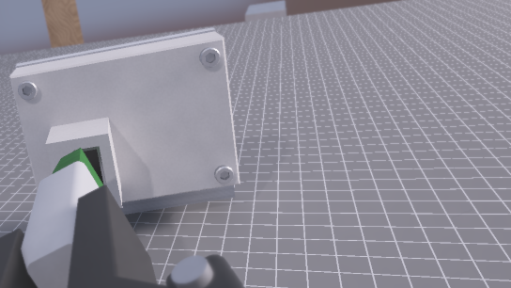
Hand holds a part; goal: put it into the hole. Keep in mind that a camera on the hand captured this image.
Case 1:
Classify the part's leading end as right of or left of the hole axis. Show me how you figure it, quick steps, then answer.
Tip at x=79, y=179, hole at x=84, y=176
Gap along the axis ≈ 13.0 mm
Pushed straight in, it lands at x=81, y=162
Its miss has a component of 5.0 px left
Scale that way ≈ 3.11 px/mm
Offset = 5.0 / 3.11 = 1.6 mm
So: Left

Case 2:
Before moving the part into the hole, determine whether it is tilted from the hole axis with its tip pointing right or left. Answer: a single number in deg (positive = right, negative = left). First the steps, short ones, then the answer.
Tip at x=79, y=179
10 mm back along its center line: x=77, y=193
If it were straight, that would be at x=77, y=194
The difference has a component of 0.6 px right
At about 3.62 px/mm, that's 0.6 / 3.62 = 0.2 mm
Its rear end leans asin(0.2 / 10) = 1° that way, so its tip points left
So: -1

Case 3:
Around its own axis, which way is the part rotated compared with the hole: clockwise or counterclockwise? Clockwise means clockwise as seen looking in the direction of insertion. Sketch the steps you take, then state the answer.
Across its tip, its midline runs from x=62, y=188 to x=95, y=171
Matched to the hole, that would run from x=60, y=182 to x=97, y=176
So it's rolled about 19° counterclockwise
So: Counterclockwise

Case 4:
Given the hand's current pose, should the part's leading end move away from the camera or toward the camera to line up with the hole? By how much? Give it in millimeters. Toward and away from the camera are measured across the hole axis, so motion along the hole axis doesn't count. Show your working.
Tip at x=79, y=179, hole at x=84, y=176
Gap along the axis ≈ 13.0 mm
Pushed straight in, it lands at x=81, y=162
Its miss has a component of 13.3 px toward the camera
Scale that way ≈ 2.87 px/mm
Offset = 13.3 / 2.87 = 4.6 mm
So: Away, 4.6 mm
